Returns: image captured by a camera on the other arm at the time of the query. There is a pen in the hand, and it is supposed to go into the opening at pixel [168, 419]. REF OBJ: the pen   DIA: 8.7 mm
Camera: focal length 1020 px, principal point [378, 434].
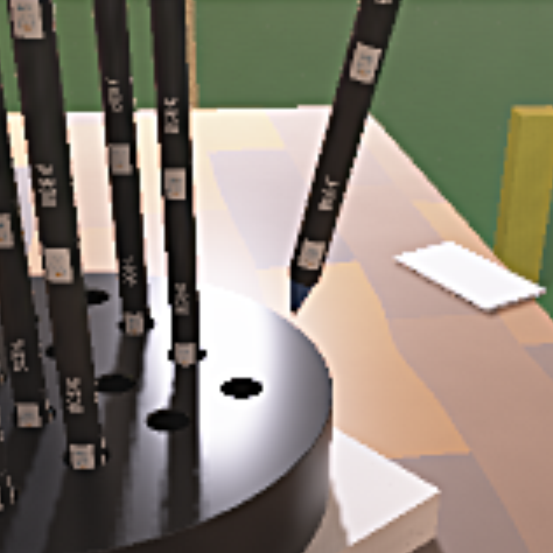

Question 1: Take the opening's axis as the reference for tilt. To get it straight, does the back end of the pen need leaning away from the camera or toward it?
Away from the camera
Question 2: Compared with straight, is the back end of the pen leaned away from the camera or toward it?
Toward the camera
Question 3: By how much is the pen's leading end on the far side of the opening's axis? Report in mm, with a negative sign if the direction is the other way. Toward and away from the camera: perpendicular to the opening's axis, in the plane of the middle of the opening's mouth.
14.8
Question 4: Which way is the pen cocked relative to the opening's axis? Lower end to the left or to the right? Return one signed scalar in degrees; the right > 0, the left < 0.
-11
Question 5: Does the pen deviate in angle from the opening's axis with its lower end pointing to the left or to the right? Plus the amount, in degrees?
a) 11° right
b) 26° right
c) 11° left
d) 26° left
c
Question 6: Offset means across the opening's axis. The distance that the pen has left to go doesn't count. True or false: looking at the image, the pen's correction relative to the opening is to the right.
False
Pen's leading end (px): [293, 316]
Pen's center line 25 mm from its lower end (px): [314, 240]
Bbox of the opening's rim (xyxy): [147, 408, 189, 431]
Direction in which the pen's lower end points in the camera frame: [-0.27, 0.70, 0.66]
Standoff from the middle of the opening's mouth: 23.0 mm
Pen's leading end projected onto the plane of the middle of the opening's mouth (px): [292, 388]
